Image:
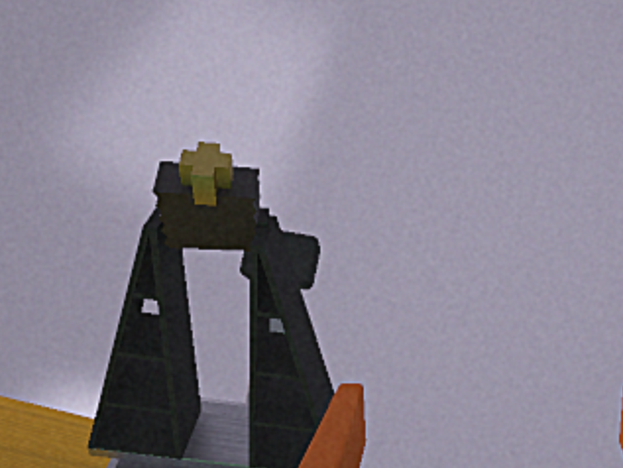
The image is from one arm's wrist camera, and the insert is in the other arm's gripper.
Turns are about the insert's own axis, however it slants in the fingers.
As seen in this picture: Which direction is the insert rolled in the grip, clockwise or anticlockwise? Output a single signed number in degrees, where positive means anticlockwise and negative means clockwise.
10
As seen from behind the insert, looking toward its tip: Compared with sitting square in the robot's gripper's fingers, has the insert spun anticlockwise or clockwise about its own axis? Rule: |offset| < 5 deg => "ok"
clockwise
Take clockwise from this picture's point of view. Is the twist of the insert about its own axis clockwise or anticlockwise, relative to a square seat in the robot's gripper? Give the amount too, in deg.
10 deg anticlockwise
